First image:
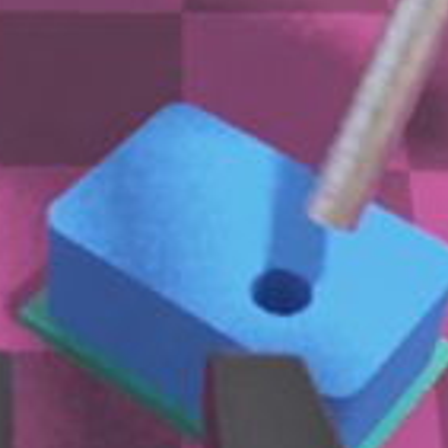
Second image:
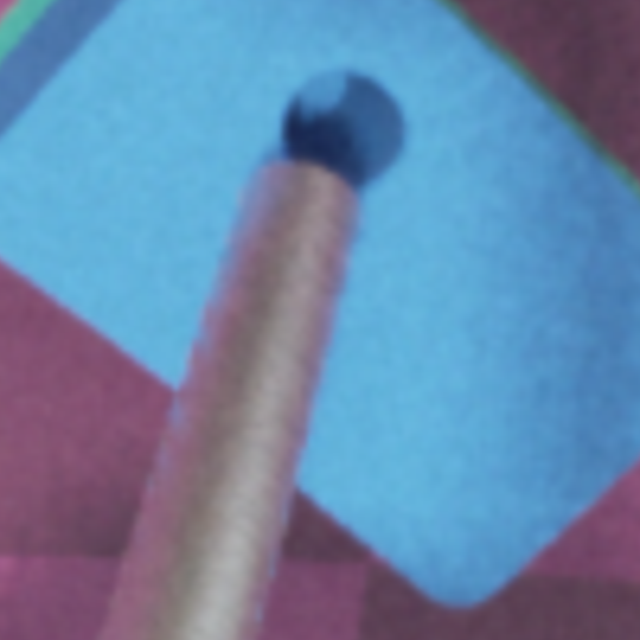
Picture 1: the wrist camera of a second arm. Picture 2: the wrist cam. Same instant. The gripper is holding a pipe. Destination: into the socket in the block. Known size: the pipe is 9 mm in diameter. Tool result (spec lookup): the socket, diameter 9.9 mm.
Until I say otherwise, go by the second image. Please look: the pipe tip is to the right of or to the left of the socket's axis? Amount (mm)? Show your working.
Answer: Tip at (300, 209), socket at (345, 132)
Gap along the axis ≈ 13.3 mm
Pushed straight in, it lands at (267, 163)
Its miss has a component of 74.9 px left
Scale that way ≈ 12.61 px/mm
Offset = 74.9 / 12.61 = 5.9 mm
Answer: 5.9 mm left
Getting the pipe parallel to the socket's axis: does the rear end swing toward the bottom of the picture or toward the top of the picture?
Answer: up
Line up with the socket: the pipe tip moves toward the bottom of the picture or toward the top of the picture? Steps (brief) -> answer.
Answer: Tip at (300, 209), socket at (345, 132)
Gap along the axis ≈ 13.3 mm
Pushed straight in, it lands at (267, 163)
Its miss has a component of 37.4 px toward the bottom of the picture
Scale that way ≈ 11.85 px/mm
Offset = 37.4 / 11.85 = 3.2 mm
Answer: up
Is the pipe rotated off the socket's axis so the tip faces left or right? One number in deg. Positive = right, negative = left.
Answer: 17
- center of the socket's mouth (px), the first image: (281, 290)
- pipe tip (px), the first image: (330, 219)
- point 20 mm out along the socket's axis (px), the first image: (298, 201)
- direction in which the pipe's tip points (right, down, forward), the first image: [-0.33, 0.86, 0.39]
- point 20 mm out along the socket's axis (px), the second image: (407, 201)
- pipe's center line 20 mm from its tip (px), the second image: (248, 394)
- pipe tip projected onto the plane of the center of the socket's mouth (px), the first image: (317, 277)
